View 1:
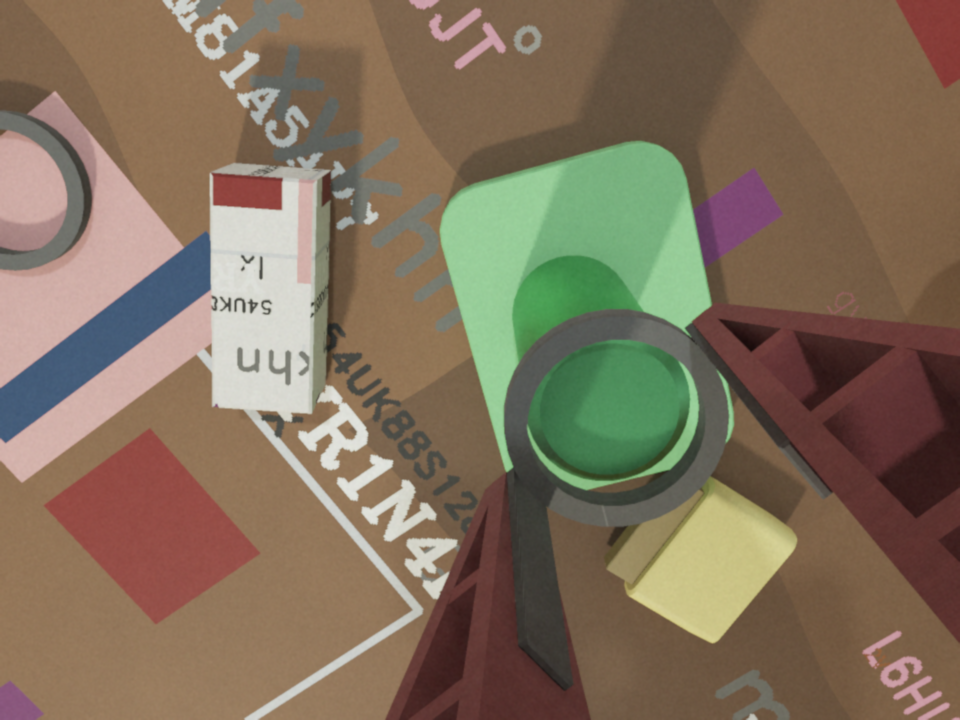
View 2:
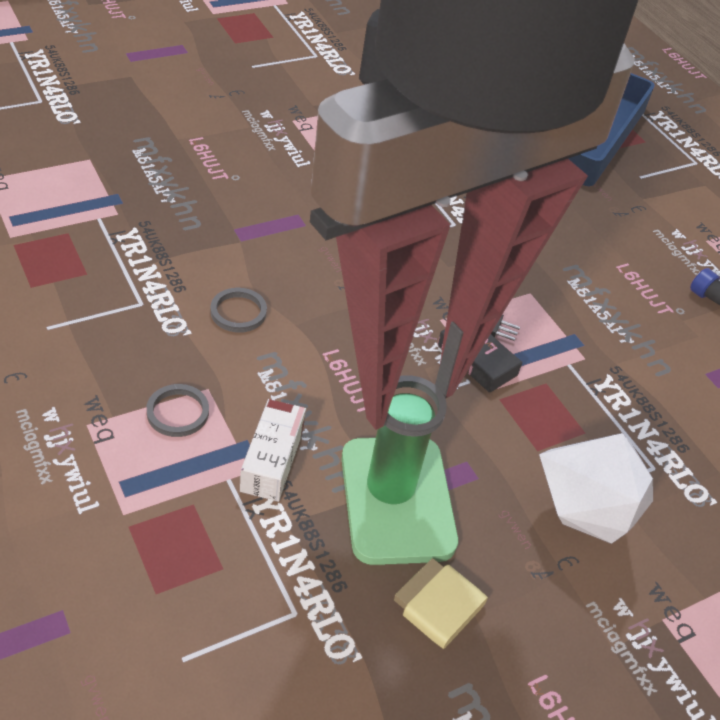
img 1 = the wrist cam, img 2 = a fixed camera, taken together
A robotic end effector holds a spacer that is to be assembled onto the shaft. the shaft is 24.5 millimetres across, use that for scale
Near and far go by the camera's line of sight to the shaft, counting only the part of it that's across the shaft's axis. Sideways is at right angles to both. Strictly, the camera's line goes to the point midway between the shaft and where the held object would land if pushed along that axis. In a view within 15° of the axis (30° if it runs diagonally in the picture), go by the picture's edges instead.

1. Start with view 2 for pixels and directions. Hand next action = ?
It's lined up and straight, so slide it straight on.

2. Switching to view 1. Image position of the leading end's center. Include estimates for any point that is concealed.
(612, 413)

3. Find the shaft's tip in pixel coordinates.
(609, 410)

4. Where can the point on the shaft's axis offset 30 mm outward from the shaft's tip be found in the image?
(644, 499)

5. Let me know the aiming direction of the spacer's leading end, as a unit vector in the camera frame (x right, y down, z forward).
[0.00, -0.30, 0.96]

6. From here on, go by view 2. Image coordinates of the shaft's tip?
(409, 410)

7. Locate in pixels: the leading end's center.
(410, 408)

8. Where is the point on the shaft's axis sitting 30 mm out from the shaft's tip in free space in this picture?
(419, 366)

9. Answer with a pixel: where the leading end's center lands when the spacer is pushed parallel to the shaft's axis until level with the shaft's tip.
(409, 410)

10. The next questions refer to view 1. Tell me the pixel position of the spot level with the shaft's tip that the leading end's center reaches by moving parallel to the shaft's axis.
(610, 410)
